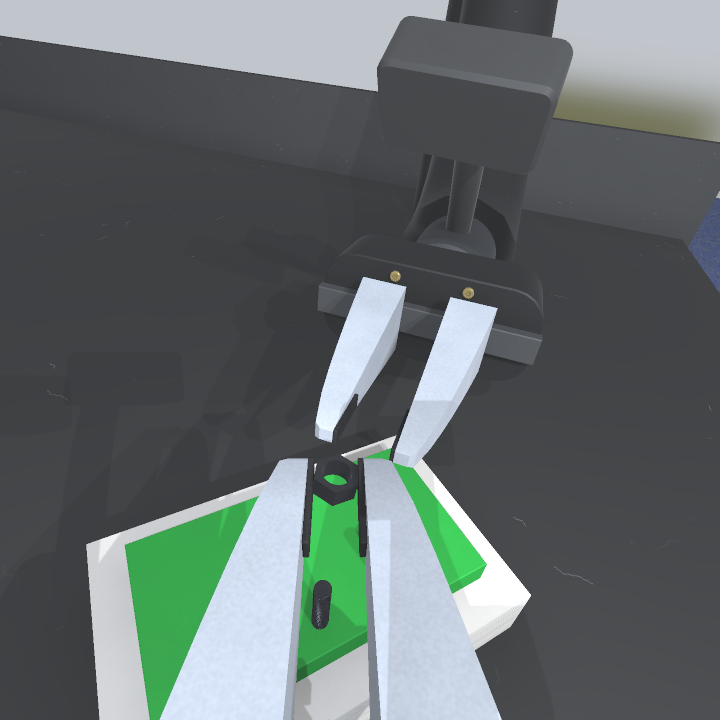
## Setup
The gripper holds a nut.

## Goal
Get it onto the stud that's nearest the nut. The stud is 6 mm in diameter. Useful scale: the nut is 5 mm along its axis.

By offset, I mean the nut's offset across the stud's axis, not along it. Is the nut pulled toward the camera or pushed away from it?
pulled

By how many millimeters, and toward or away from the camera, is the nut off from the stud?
4 mm toward the camera.

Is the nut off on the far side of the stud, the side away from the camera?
No
